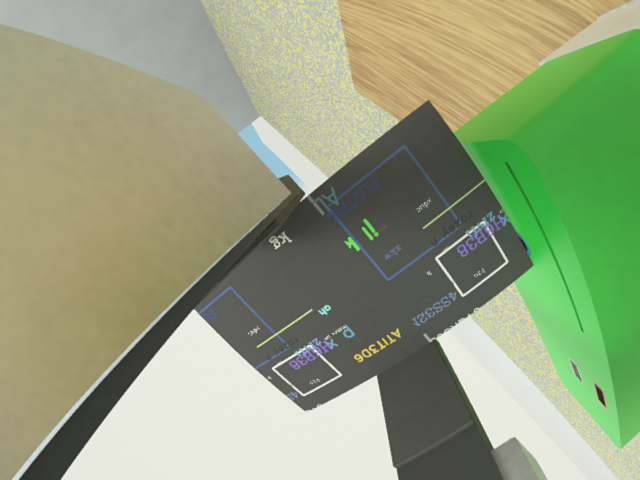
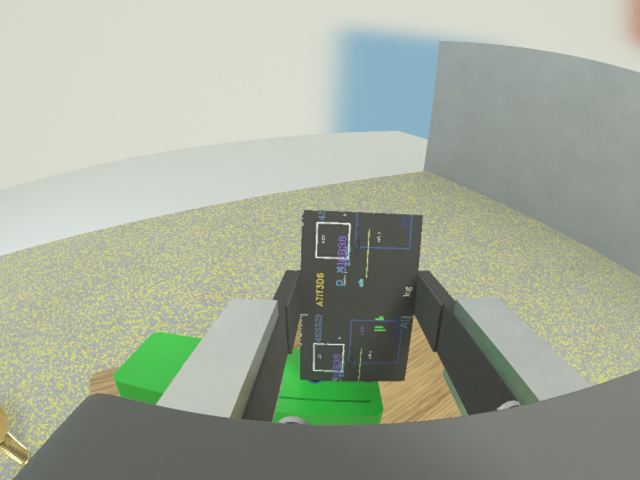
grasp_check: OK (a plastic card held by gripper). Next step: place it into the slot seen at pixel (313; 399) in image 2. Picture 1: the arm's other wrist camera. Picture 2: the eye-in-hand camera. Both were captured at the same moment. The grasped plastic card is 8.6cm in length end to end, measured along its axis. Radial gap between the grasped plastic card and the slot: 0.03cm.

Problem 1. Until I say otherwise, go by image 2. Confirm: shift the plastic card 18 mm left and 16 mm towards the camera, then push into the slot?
Not yet. Tilt the plastic card's back end 4° towards the camera, pivoting on its leading end. Then make that move, and slide it straight in.

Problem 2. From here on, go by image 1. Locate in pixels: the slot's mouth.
[555, 260]

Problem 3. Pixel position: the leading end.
[490, 188]

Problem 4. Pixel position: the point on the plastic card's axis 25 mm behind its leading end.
[414, 248]

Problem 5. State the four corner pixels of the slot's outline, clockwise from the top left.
[506, 165], [509, 165], [583, 331], [580, 328]

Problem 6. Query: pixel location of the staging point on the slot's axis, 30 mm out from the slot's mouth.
[458, 340]

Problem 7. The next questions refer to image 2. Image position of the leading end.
[352, 381]

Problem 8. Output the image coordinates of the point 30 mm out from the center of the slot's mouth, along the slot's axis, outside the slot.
[315, 348]

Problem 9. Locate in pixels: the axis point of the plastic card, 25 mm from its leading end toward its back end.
[355, 339]

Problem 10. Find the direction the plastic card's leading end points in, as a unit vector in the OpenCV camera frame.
[-0.04, 0.99, 0.14]

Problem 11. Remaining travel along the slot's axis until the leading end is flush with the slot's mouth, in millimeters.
1 mm

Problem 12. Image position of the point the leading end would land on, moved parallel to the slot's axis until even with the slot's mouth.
[352, 382]

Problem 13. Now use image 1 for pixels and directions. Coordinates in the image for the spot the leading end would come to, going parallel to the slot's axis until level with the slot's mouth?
[492, 186]
